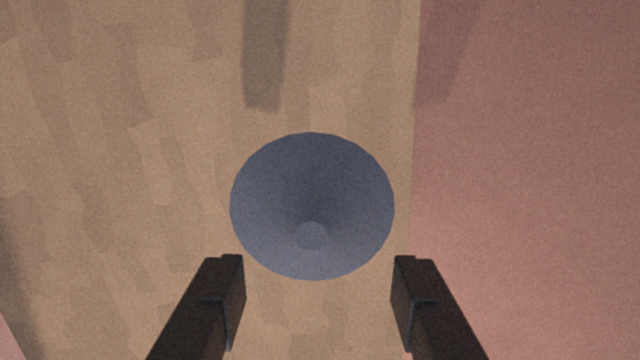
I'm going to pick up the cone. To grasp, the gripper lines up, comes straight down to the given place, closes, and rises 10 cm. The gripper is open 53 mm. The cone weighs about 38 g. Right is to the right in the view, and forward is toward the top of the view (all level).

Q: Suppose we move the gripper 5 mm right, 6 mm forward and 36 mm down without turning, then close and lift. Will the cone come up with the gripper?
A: No
